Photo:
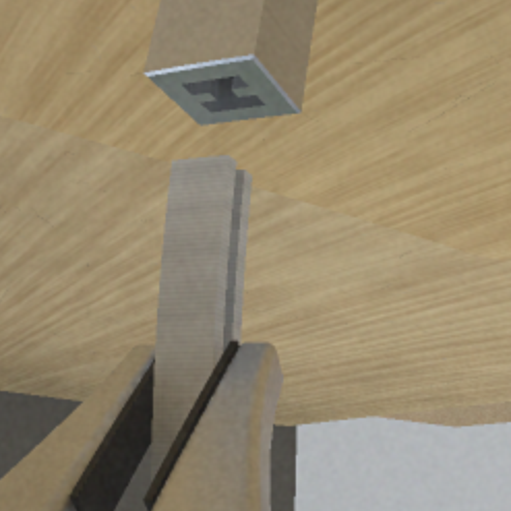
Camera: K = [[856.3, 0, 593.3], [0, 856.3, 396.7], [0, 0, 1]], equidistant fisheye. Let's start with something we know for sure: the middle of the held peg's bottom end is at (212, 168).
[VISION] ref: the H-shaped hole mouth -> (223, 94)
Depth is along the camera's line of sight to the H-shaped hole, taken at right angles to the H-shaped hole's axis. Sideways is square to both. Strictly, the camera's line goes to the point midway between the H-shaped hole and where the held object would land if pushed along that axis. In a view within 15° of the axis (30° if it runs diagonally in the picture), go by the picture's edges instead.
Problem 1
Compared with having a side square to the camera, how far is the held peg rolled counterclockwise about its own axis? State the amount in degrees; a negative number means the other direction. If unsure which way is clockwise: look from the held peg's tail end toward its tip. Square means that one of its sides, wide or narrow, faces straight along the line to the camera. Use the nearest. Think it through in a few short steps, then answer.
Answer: Across its tip, its midline runs from (185, 170) to (240, 165)
Square to the camera, that would run from (182, 165) to (243, 170)
So it's rolled about 27° counterclockwise
Final answer: +27
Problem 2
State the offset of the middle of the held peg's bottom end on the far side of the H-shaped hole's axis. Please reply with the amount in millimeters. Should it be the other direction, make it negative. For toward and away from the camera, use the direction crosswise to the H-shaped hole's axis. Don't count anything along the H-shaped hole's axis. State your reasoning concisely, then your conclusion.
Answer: Tip at (212, 168), H-shaped hole at (223, 94)
Gap along the axis ≈ 10.5 mm
Pushed straight in, it lands at (223, 98)
Its miss has a component of 3.7 px away from the camera
Scale that way ≈ 3.28 px/mm
Offset = 3.7 / 3.28 = 1.1 mm
Final answer: +1.1
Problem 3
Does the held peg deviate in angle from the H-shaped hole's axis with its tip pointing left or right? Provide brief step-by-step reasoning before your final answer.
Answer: Tip at (212, 168)
20 mm back along its center line: (200, 315)
If it were straight, that would be at (195, 313)
The difference has a component of 4.7 px right
At about 7.57 px/mm, that's 4.7 / 7.57 = 0.6 mm
Its tail end leans asin(0.6 / 20) = 2° that way, so its tip points left
Final answer: Left
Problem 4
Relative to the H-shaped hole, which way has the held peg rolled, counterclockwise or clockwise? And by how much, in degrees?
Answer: Clockwise, 3°
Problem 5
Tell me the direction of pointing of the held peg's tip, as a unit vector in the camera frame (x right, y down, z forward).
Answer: [-0.01, -1.00, 0.09]
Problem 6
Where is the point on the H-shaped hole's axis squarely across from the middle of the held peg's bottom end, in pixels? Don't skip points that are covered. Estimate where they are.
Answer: (212, 164)
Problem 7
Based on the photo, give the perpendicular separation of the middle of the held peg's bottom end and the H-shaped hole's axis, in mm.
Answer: 1.1 mm
